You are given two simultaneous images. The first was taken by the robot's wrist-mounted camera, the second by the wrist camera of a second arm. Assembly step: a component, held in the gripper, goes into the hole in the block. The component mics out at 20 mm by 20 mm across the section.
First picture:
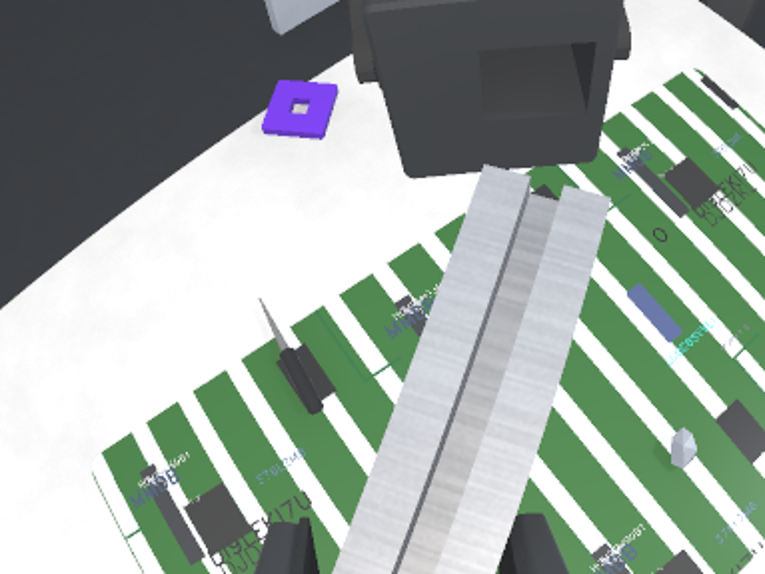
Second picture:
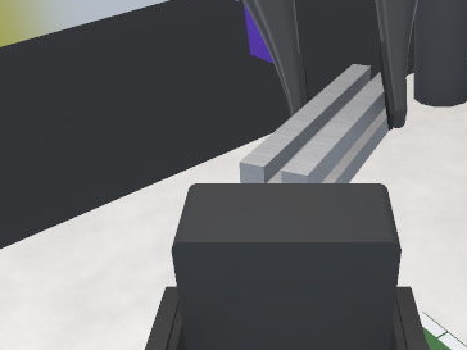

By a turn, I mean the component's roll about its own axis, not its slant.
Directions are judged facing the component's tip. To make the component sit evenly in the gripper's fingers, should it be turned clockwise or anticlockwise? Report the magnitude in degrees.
Anticlockwise, 10°
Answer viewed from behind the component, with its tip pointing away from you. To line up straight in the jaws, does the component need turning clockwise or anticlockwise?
Clockwise
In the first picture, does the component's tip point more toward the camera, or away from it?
Away
